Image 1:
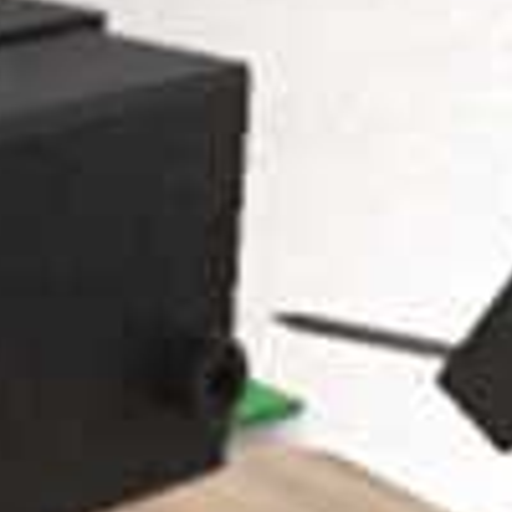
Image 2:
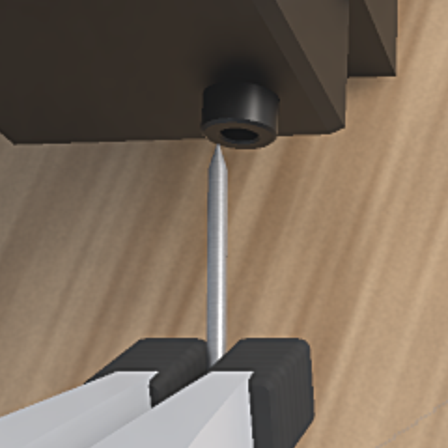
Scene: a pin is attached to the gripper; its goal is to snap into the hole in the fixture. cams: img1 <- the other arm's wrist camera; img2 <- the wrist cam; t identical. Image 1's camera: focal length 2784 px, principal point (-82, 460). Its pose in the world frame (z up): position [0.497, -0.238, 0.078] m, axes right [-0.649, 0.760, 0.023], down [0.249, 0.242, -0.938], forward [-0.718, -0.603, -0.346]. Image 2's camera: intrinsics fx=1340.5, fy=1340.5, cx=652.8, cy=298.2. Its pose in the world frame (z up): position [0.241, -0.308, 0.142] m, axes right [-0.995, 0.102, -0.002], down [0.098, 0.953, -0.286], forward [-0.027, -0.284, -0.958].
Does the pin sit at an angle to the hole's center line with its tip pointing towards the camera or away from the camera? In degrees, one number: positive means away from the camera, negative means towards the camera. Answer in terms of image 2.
4

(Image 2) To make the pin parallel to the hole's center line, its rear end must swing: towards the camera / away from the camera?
Away

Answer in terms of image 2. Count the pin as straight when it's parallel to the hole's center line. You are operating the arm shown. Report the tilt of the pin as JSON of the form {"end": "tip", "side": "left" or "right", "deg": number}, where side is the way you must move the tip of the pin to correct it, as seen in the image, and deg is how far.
{"end": "tip", "side": "right", "deg": 3}

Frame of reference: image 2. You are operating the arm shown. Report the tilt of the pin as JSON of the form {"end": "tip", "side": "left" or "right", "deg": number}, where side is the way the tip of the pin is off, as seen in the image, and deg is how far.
{"end": "tip", "side": "left", "deg": 3}

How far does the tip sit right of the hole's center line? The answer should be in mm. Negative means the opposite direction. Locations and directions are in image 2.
-2.3

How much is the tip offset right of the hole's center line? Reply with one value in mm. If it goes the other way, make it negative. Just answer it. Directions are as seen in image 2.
-2.3

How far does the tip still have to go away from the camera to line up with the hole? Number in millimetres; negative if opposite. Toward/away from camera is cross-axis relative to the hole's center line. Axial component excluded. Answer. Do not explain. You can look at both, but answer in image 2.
7.4

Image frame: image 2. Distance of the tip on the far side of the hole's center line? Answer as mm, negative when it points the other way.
-7.4
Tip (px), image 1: (268, 315)
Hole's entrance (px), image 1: (225, 382)
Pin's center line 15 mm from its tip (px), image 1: (407, 343)
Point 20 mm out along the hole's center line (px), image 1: (397, 435)
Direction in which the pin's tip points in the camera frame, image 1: [-0.76, -0.20, 0.62]
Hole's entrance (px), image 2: (239, 136)
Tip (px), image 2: (217, 145)
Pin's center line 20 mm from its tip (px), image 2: (216, 310)
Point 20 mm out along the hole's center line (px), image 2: (230, 295)
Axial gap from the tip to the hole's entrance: 4.5 mm
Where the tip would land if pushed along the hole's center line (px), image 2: (220, 109)
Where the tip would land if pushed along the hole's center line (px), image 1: (230, 305)

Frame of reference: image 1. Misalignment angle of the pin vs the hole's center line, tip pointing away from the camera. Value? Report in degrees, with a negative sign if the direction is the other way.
-3

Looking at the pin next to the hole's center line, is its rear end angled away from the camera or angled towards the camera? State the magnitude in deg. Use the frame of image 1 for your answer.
Away, 3°

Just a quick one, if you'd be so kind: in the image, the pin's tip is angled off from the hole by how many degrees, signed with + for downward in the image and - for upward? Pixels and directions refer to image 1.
+4°

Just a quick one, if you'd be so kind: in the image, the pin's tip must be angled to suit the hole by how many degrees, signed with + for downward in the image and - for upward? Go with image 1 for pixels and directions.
-4°
